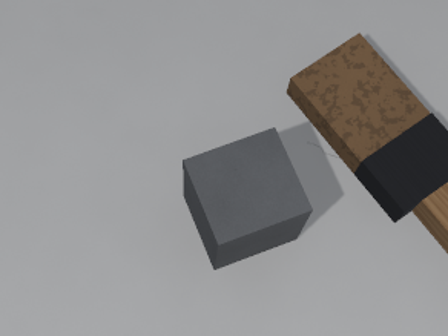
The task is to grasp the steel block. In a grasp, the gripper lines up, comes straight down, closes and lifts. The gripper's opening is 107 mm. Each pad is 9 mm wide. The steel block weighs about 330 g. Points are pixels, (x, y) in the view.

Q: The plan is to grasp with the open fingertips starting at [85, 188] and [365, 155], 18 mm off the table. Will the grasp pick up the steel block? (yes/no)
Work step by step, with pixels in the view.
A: Way in: clear.
The fingers overlap it by 17 mm from their tips.
Width at the pads: 37 mm
Once gripped, the pads press on it about 5° from head-on.
Weight: about 330 g
Center of mass: [243, 201], 13 mm horizontally from the middle of where it's gripped
The pads can hold that.
Answer: yes
